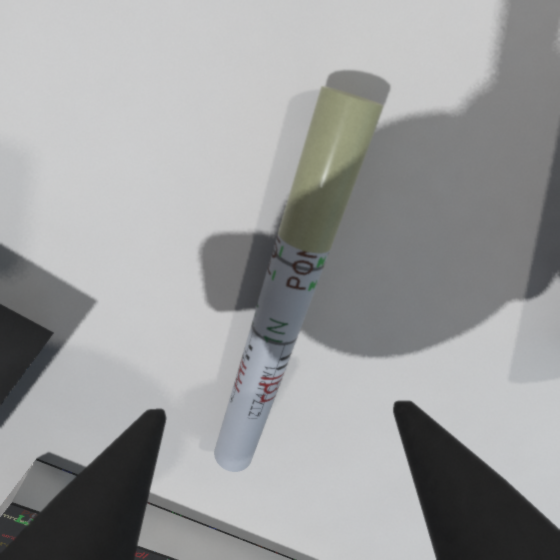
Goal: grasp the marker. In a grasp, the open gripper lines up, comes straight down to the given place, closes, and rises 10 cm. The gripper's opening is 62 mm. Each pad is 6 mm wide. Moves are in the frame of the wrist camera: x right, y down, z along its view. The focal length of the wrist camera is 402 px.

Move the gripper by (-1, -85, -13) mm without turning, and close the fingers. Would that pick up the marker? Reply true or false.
false

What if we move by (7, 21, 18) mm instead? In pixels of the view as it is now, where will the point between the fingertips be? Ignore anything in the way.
(300, 459)
